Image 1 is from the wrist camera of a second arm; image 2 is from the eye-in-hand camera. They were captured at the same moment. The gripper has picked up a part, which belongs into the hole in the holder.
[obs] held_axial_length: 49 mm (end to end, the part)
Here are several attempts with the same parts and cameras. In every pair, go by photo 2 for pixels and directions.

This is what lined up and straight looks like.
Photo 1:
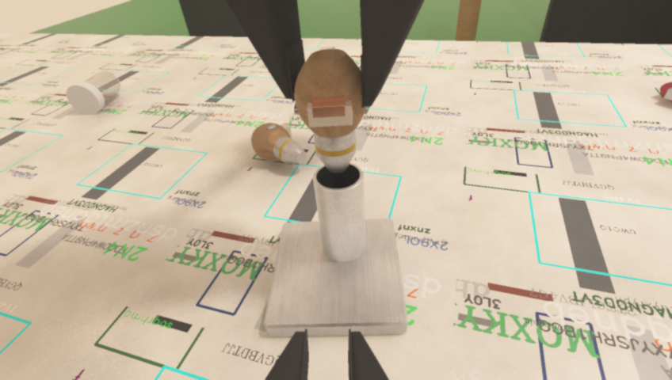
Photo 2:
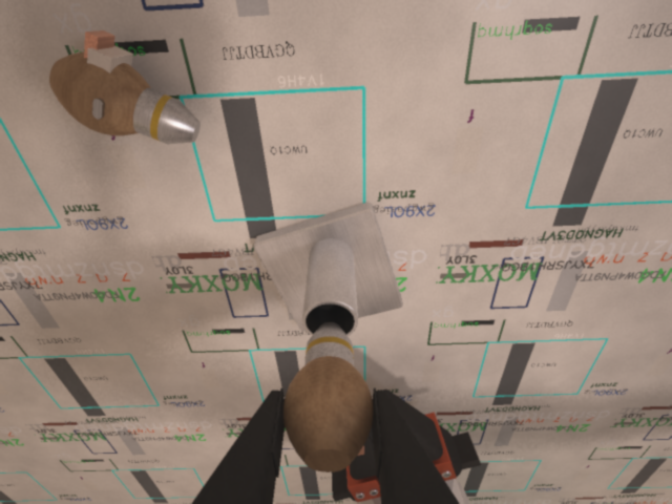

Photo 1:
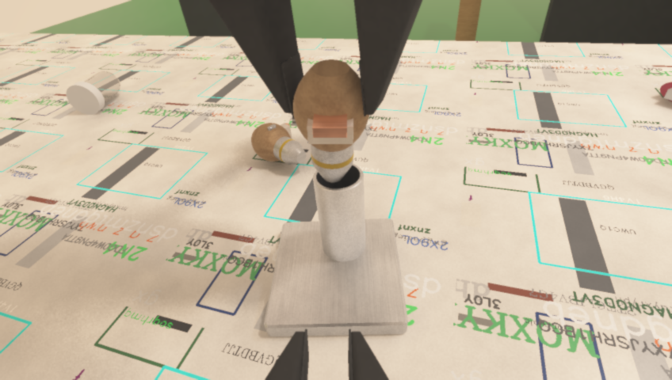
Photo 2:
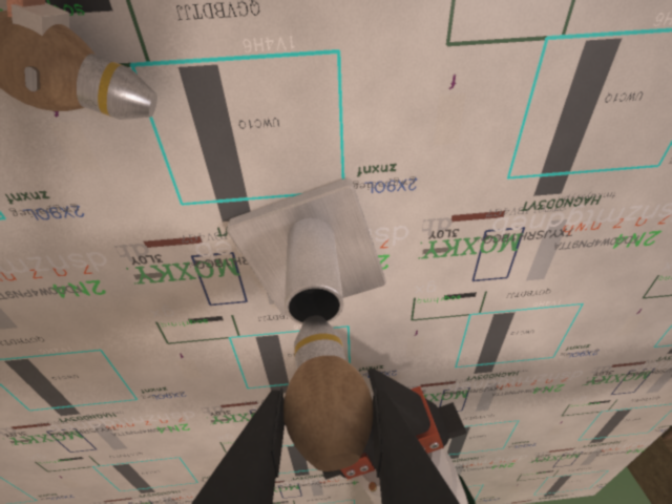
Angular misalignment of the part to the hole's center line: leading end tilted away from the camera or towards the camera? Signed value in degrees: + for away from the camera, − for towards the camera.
-4

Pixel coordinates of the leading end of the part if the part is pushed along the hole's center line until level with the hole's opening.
(313, 316)

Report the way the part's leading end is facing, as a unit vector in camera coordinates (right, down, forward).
[-0.18, -0.66, 0.73]

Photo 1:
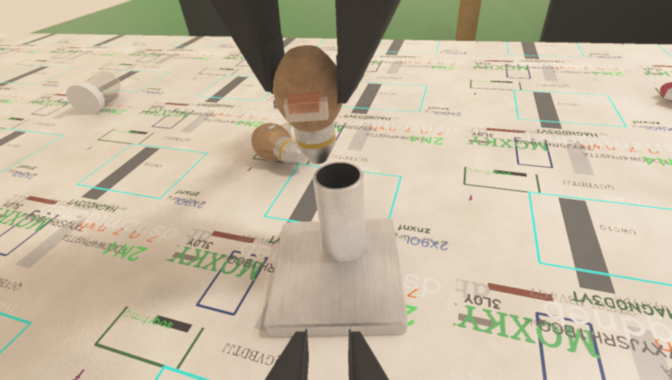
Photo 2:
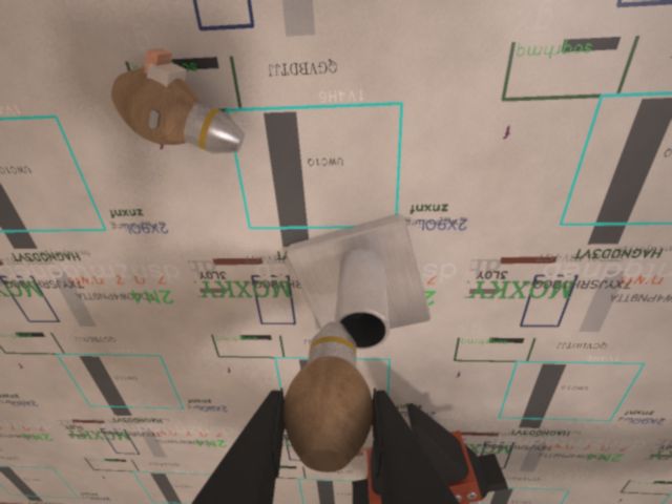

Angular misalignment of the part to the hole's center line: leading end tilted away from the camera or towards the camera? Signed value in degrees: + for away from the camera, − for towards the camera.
-3

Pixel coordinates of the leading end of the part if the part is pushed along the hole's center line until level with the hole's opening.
(335, 321)

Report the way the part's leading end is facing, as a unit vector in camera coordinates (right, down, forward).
[0.05, -0.57, 0.82]

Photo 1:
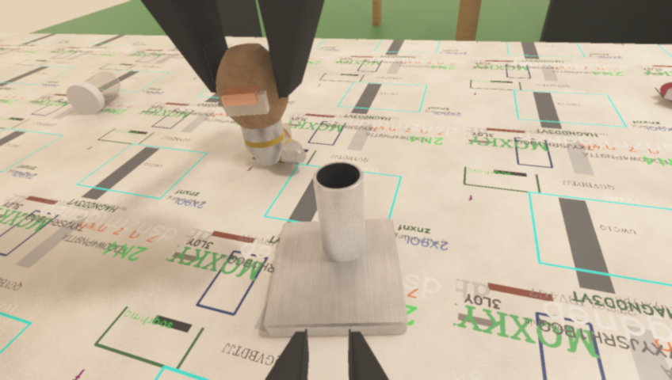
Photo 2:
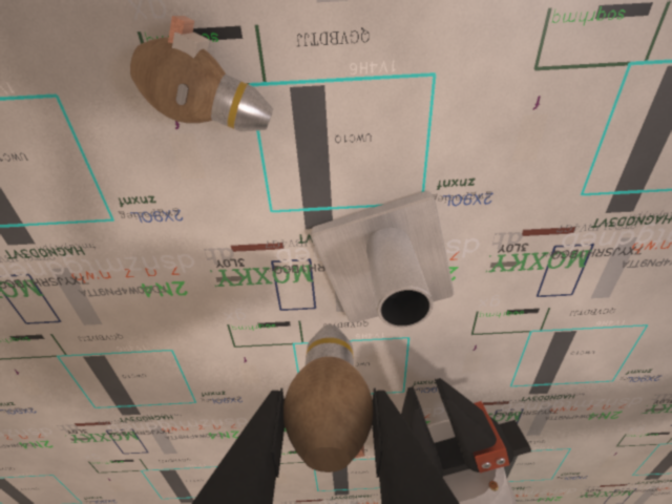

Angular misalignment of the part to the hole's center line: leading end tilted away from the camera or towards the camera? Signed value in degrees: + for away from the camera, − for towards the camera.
3

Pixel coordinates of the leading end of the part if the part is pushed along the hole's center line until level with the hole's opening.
(330, 320)

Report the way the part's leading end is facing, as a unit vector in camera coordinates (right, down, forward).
[0.00, -0.52, 0.85]
